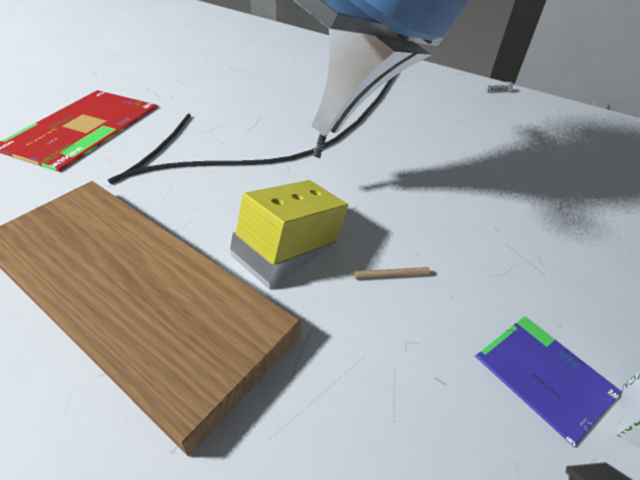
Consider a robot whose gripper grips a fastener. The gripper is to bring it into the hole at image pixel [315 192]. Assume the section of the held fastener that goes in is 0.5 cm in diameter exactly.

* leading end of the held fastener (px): (316, 157)
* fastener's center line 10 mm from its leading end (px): (321, 140)
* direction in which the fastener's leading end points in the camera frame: [-0.27, 0.89, 0.37]
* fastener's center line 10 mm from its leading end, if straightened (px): (321, 140)
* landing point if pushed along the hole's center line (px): (313, 169)
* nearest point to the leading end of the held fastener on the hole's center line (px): (319, 179)
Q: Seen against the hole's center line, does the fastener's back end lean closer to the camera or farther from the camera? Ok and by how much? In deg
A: farther, 8.4°
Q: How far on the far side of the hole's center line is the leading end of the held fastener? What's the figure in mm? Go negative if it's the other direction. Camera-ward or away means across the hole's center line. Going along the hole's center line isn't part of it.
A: 31.1
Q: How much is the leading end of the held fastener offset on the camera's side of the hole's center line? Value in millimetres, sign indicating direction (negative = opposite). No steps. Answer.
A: -31.1
